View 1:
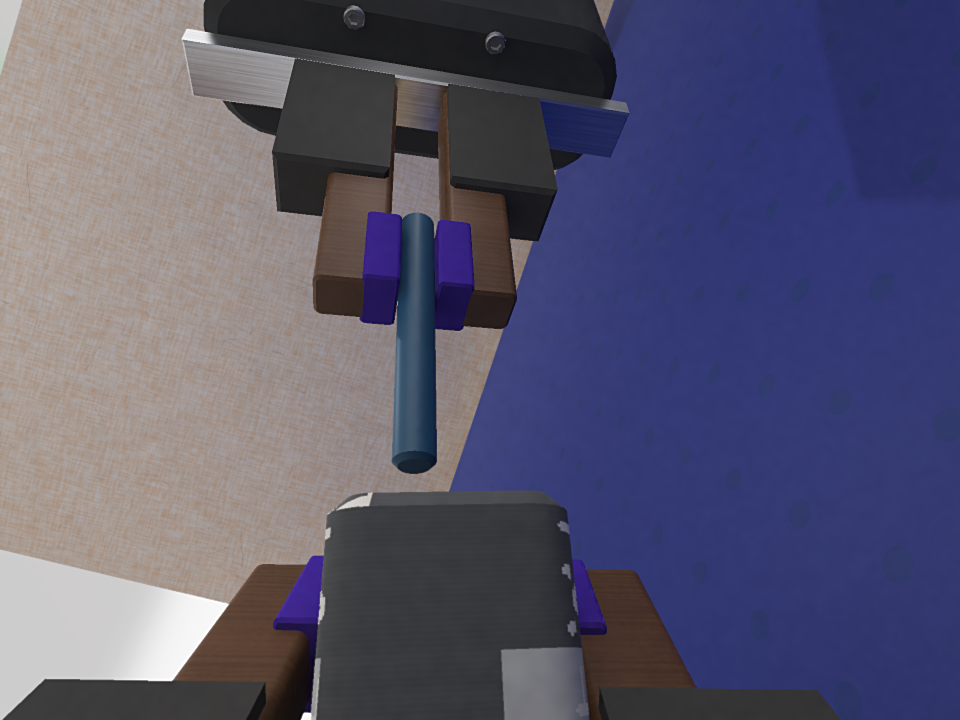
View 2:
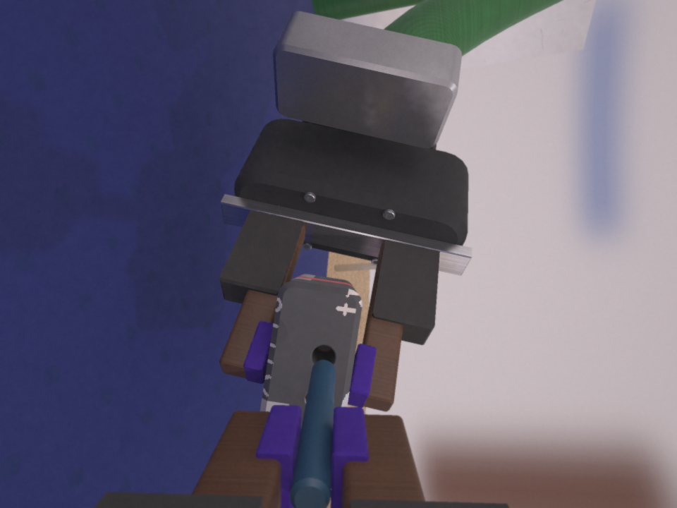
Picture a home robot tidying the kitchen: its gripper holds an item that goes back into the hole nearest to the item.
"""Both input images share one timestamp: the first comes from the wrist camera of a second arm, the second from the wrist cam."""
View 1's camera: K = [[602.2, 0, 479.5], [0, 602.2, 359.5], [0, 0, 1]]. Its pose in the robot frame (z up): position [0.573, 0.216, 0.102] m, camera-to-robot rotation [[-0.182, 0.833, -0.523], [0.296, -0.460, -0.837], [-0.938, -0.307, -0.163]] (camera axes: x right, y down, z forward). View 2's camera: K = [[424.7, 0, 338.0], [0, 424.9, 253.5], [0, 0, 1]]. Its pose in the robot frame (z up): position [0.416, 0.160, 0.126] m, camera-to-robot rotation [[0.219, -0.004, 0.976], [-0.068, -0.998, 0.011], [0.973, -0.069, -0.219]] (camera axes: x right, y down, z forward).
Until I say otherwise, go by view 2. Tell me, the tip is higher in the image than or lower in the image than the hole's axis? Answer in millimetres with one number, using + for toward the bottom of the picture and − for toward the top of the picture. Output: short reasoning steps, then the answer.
Tip at [323, 370], hole at [323, 357]
Gap along the axis ≈ 10.4 mm
Pushed straight in, it lands at [324, 361]
Its miss has a component of 4.5 px toward the bottom of the picture
Scale that way ≈ 3.07 px/mm
Offset = 4.5 / 3.07 = 1.5 mm
Answer: 1.5
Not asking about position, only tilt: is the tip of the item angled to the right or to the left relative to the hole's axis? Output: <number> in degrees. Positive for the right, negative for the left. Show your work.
Tip at [323, 370]
50 mm back along its center line: [312, 476]
If it were straight, that would be at [316, 440]
The difference has a component of 4.8 px to the left
At about 5.4 px/mm, that's 4.8 / 5.4 = 0.9 mm
Its rear end leans asin(0.9 / 50) = 1° that way, so its tip points to the right
Answer: 1
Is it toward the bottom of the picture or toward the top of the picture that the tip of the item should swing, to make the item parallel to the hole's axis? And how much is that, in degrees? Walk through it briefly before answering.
Tip at [323, 370]
50 mm back along its center line: [312, 476]
If it were straight, that would be at [316, 440]
The difference has a component of 37.2 px toward the bottom of the picture
At about 5.43 px/mm, that's 37.2 / 5.43 = 6.9 mm
Its rear end leans asin(6.9 / 50) = 8° that way, so its tip points toward the top of the picture
Answer: 8° down
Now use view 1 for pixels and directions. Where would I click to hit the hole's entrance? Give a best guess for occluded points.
[417, 532]
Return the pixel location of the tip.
[414, 466]
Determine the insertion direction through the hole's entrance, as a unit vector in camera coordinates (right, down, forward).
[0.04, 0.88, -0.47]
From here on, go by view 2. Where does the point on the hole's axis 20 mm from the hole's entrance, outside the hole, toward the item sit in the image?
[321, 373]
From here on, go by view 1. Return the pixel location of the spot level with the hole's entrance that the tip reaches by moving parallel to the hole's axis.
[413, 534]
